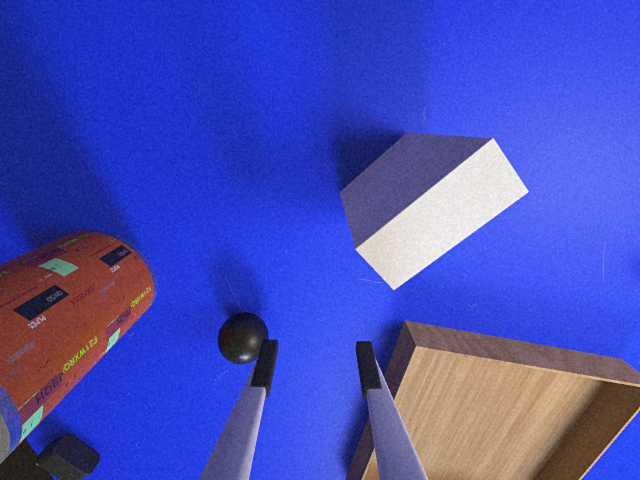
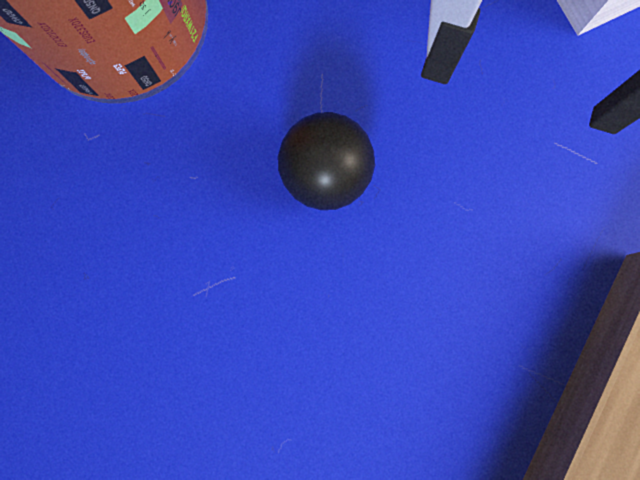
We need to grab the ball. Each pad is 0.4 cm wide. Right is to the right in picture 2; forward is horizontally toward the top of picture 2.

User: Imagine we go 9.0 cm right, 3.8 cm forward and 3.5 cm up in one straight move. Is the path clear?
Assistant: Yes.
